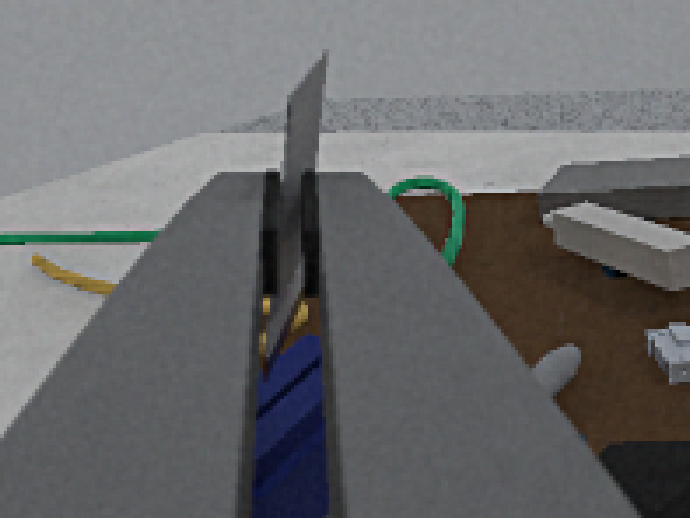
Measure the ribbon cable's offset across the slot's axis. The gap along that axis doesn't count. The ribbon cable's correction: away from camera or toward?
Away from the camera.
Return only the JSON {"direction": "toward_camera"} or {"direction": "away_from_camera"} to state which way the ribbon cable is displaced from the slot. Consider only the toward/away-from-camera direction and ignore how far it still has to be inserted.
{"direction": "toward_camera"}
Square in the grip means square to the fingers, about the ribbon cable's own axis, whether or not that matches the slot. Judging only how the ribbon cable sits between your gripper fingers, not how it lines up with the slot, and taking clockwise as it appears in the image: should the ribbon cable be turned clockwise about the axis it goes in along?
No
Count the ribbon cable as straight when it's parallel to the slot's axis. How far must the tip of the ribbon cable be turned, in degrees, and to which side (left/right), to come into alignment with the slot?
3 degrees, right
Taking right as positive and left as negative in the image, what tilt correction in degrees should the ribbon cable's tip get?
3°
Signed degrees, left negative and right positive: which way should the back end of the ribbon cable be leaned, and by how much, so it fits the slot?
-3°
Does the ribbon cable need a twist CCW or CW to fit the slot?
It needs a 17° twist CW.
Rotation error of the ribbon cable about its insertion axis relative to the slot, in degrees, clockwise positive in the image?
-17
